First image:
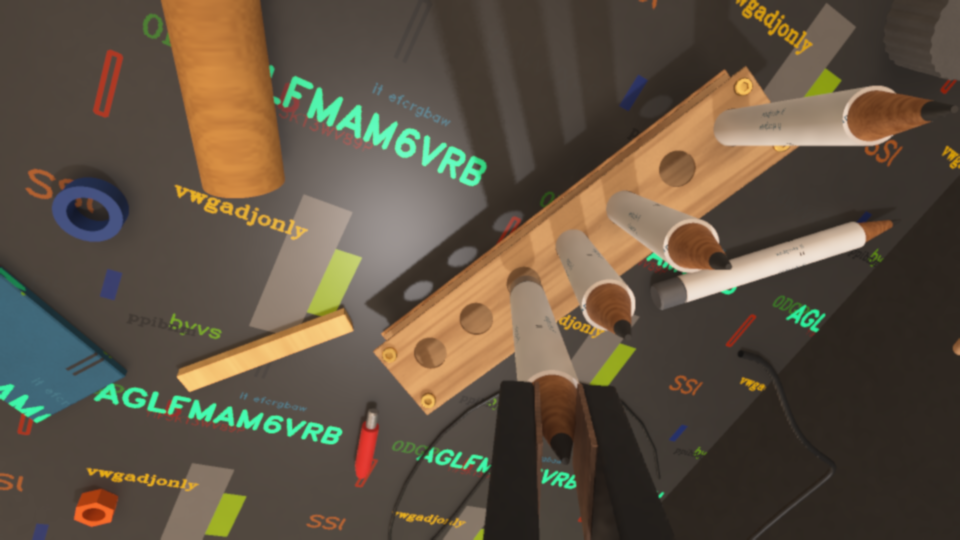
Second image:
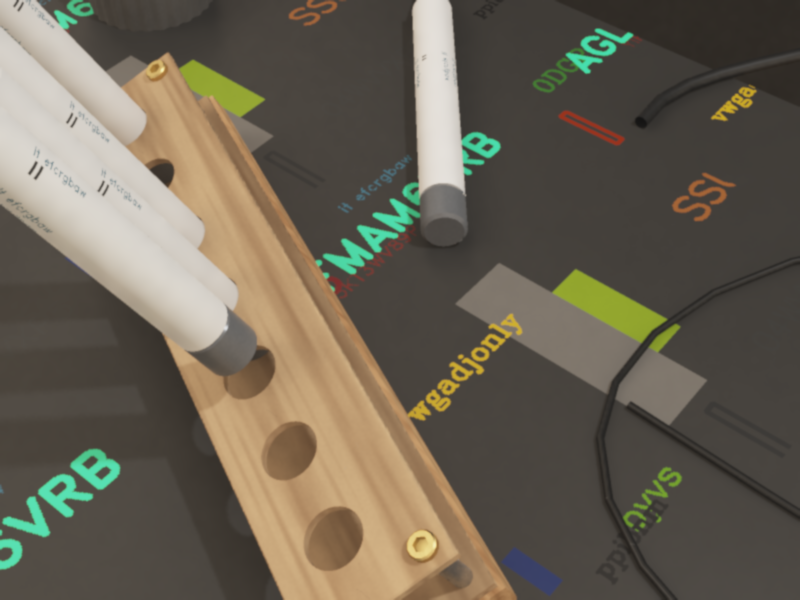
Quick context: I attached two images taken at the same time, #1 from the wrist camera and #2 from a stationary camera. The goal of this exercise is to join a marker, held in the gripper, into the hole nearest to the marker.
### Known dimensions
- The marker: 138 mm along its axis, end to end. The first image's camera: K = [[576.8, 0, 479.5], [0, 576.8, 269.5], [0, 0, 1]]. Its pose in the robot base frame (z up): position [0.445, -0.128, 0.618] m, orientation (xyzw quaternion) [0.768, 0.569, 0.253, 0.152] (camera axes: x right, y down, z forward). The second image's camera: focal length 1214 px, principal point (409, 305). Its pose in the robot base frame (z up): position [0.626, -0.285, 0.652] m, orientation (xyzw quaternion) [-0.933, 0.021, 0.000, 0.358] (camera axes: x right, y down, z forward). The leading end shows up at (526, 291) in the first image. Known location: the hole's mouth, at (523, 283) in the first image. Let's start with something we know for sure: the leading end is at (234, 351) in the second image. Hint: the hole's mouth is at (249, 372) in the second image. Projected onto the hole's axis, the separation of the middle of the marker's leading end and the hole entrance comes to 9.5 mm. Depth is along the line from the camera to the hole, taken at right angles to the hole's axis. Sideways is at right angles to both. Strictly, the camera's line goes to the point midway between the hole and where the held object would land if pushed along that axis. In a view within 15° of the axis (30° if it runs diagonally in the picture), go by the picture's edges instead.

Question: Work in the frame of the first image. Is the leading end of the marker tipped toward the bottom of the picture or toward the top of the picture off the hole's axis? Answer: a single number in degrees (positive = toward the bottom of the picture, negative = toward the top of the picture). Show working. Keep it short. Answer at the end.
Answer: Leading end at (526, 291)
50 mm back along its center line: (533, 324)
If it were straight, that would be at (530, 330)
The difference has a component of 5.6 px toward the top of the picture
At about 2.97 px/mm, that's 5.6 / 2.97 = 1.9 mm
Its back end leans asin(1.9 / 50) = 2° that way, so its leading end points toward the bottom of the picture
=> 2

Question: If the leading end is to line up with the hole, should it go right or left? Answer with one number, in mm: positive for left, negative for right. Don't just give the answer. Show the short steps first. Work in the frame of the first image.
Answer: Leading end at (526, 291), hole at (523, 283)
Gap along the axis ≈ 9.5 mm
Pushed straight in, it lands at (525, 286)
Its miss has a component of 2.1 px right
Scale that way ≈ 2.37 px/mm
Offset = 2.1 / 2.37 = 0.9 mm
=> 0.9

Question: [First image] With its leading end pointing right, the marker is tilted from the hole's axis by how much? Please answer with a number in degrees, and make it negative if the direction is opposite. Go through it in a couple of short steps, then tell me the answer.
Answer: Leading end at (526, 291)
50 mm back along its center line: (533, 324)
If it were straight, that would be at (530, 330)
The difference has a component of 3.7 px right
At about 3.11 px/mm, that's 3.7 / 3.11 = 1.2 mm
Its back end leans asin(1.2 / 50) = 1° that way, so its leading end points left
=> -1

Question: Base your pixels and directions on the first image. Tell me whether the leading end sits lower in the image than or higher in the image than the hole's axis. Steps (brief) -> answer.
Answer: Leading end at (526, 291), hole at (523, 283)
Gap along the axis ≈ 9.5 mm
Pushed straight in, it lands at (525, 286)
Its miss has a component of 2.8 px toward the bottom of the picture
Scale that way ≈ 2.3 px/mm
Offset = 2.8 / 2.3 = 1.2 mm
=> lower
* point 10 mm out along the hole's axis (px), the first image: (524, 289)
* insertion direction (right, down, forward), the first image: [0.05, -0.21, 0.98]
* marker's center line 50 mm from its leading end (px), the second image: (102, 241)
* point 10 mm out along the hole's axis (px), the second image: (227, 354)
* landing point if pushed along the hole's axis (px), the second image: (254, 368)

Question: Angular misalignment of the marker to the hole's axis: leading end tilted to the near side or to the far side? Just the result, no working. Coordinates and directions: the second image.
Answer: near side

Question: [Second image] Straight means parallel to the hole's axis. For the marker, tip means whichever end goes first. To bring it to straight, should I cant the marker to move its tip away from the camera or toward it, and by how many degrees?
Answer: Tip away from the camera, 3°

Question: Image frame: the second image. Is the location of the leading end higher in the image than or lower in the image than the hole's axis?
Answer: higher

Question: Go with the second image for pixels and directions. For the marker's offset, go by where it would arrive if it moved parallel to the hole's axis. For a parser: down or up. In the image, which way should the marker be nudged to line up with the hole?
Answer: down
